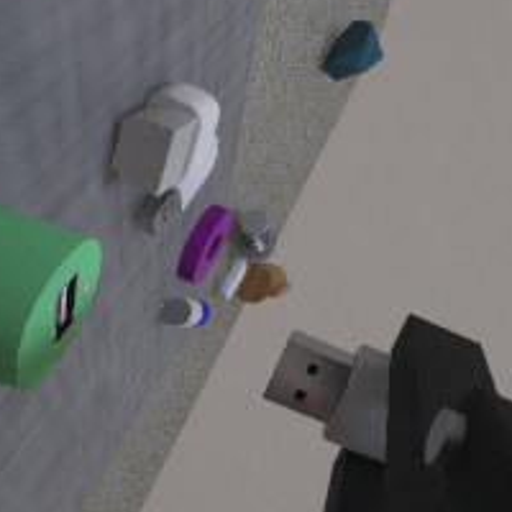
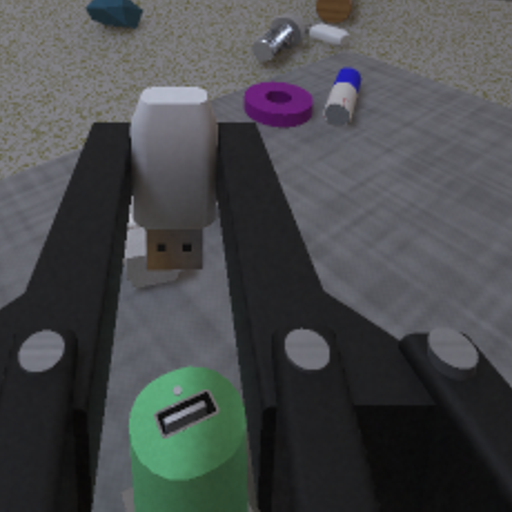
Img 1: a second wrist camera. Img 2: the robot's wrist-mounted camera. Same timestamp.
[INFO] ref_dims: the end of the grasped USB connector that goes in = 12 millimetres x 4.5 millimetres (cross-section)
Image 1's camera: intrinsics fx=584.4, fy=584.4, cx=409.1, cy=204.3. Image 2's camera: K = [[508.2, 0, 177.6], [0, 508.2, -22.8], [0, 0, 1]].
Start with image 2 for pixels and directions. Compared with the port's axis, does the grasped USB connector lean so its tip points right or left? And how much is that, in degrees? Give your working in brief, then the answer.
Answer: Tip at (174, 262)
30 mm back along its center line: (174, 135)
If it were straight, that would be at (167, 131)
The difference has a component of 6.2 px right
At about 4.96 px/mm, that's 6.2 / 4.96 = 1.2 mm
Its tail end leans asin(1.2 / 30) = 2° that way, so its tip points left
=> Left, 2 degrees
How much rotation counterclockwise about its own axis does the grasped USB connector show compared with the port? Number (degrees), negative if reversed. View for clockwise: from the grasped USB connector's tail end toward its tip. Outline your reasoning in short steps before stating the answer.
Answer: Across its tip, its midline runs from (146, 262) to (202, 262)
Matched to the port, that would run from (147, 271) to (199, 254)
So it's rolled about 22° clockwise
=> -22
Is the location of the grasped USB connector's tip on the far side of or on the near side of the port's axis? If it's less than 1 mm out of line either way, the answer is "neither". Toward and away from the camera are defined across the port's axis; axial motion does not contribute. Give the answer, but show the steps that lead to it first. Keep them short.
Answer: Image 2: tip at (174, 262), port at (186, 412)
Image 1: tip at (277, 363), port at (65, 310)
Let g be the gap along the axis, d the offset away from image 2's camera, and s the offset to the right in image 2
s ≈ -1.0 mm
In image 2 it looks 24.4 mm out along the axis: 0.64 g + 0.77 d = 24.4
In image 1 it looks 33.5 mm out along the axis: 0.96 g + 0.23 d + 0.15 s = 33.5
Solving: g = 34.3 mm, d = 3.2 mm
=> Far side
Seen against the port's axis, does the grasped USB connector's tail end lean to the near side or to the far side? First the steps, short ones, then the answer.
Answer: If it were straight, the grasped USB connector would be seen about 51° from end-on
It's seen about 48° from end-on
Its tail end leans 51 - 48 = 3° to the near side, so its tip points to the far side
=> Near side
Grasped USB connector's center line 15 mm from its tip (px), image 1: (357, 396)
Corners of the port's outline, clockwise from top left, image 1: (76, 273), (71, 323), (54, 345), (58, 295)
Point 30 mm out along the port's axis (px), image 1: (248, 370)
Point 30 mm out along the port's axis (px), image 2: (180, 291)
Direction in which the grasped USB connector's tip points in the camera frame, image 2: [0.00, 0.97, 0.22]
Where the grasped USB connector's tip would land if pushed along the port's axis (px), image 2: (181, 398)
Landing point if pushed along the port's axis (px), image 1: (77, 295)
